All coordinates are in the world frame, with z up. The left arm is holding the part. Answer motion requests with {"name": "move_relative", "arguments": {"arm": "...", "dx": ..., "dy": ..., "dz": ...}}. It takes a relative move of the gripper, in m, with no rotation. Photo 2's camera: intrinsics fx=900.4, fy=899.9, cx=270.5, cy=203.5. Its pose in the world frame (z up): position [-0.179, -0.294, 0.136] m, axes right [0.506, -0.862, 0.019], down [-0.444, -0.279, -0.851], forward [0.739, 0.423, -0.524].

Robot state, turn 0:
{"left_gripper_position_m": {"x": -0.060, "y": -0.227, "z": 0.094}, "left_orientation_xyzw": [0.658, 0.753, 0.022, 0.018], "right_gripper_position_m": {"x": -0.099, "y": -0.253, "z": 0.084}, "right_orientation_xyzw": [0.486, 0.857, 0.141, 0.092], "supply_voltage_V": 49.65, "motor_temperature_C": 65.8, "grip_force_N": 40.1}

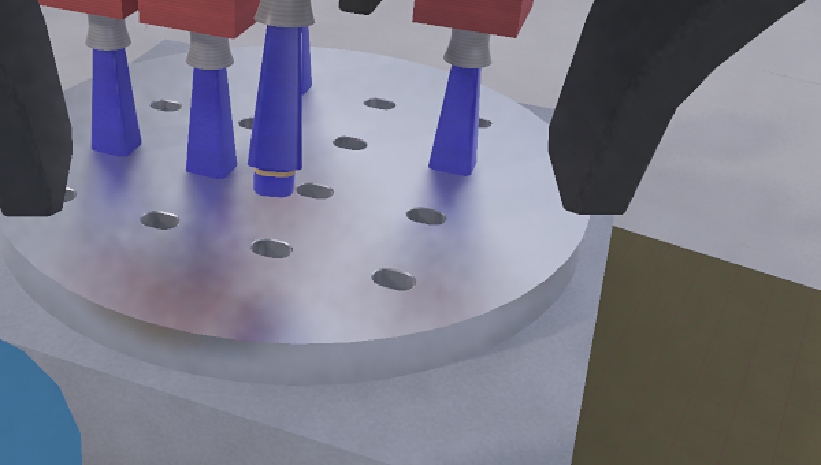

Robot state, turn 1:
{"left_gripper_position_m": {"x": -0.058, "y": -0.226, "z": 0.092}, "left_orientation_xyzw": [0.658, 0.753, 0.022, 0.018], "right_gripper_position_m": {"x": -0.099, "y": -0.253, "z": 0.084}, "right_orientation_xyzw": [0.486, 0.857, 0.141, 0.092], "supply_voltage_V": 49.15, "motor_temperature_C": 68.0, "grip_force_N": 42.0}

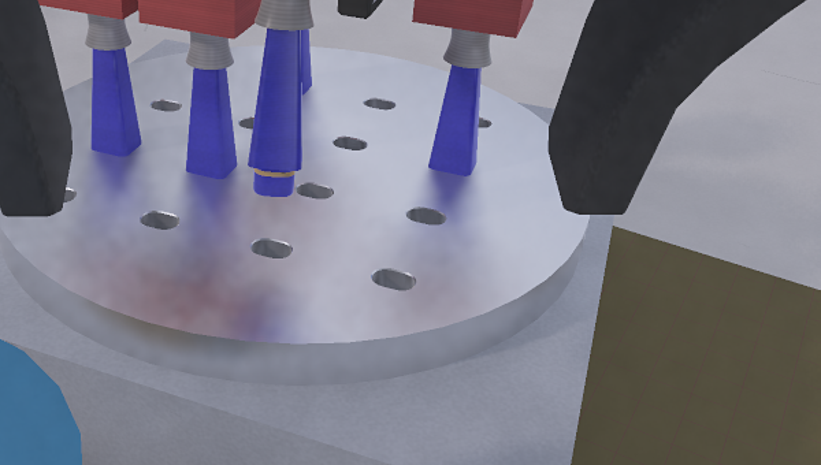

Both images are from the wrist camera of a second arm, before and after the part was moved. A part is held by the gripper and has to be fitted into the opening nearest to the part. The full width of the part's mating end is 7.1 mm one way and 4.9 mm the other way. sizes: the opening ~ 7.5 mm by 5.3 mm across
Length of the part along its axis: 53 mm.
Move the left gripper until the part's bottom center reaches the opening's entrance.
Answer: {"name": "move_relative", "arguments": {"arm": "left", "dx": 0.000, "dy": 0.000, "dz": -0.012}}
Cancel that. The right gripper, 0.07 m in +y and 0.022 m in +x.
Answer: {"name": "move_relative", "arguments": {"arm": "right", "dx": 0.022, "dy": 0.070, "dz": 0.000}}
